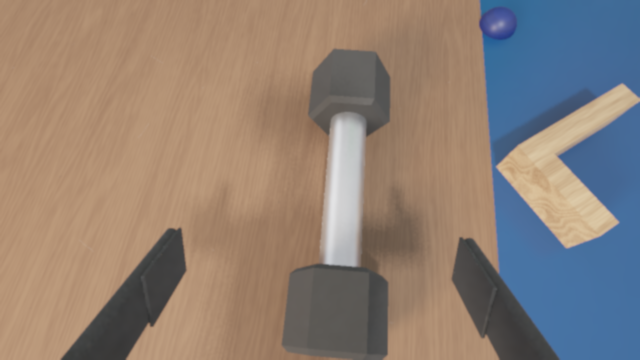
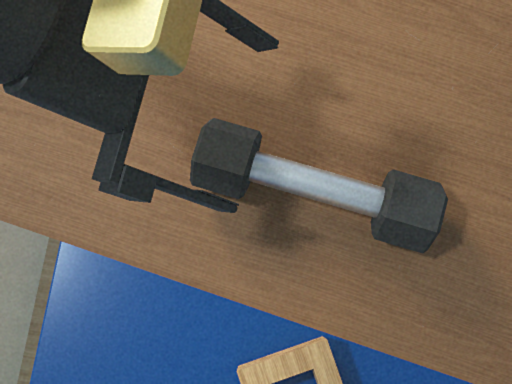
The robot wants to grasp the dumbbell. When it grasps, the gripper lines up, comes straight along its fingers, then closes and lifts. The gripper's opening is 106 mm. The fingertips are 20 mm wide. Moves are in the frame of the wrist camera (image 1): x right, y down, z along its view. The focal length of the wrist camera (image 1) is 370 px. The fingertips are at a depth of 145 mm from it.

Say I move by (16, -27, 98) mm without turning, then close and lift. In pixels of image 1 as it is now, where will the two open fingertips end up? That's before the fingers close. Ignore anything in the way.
(263, 181) and (424, 186)

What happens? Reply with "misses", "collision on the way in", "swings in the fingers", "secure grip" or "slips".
secure grip
